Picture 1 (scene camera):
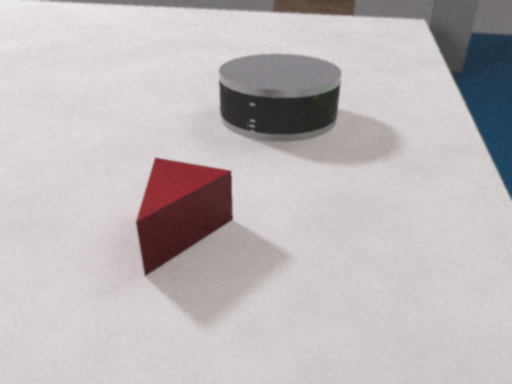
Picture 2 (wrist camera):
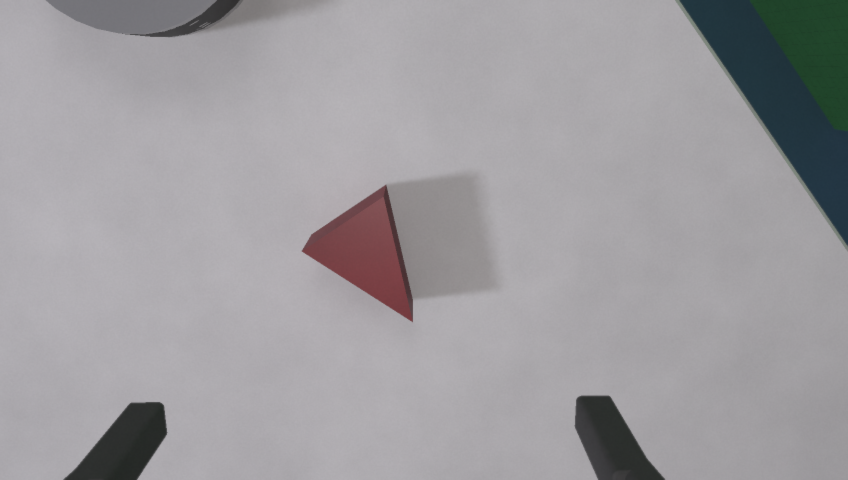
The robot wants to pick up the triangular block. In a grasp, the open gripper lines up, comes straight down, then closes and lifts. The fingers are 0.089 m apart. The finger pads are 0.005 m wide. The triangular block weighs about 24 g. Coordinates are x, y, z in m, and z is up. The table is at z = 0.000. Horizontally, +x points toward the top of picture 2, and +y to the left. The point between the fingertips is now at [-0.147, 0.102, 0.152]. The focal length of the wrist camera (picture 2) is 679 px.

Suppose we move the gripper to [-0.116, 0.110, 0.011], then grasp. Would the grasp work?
No.

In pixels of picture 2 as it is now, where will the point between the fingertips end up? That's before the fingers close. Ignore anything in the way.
[372, 171]

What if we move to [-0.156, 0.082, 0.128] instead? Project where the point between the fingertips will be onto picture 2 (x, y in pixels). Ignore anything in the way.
[456, 400]

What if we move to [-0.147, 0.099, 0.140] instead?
[389, 390]

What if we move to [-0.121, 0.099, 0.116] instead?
[389, 255]
